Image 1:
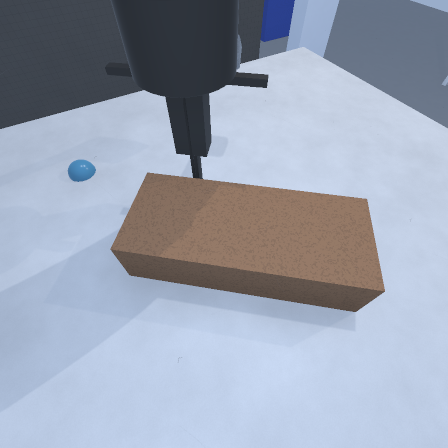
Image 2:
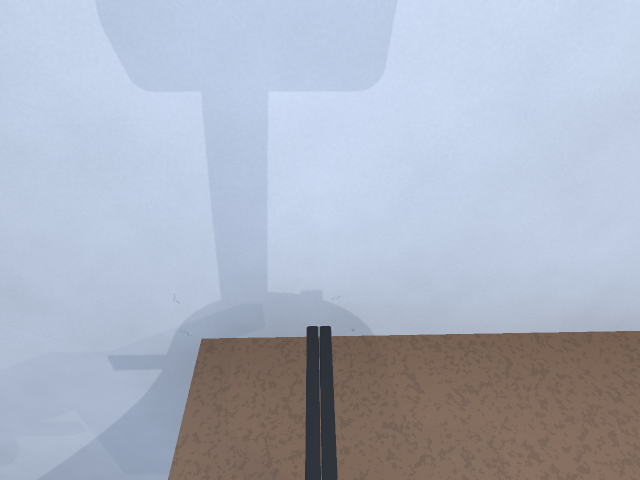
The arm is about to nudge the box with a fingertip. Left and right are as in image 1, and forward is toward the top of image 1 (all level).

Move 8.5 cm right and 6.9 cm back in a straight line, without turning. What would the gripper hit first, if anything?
The box
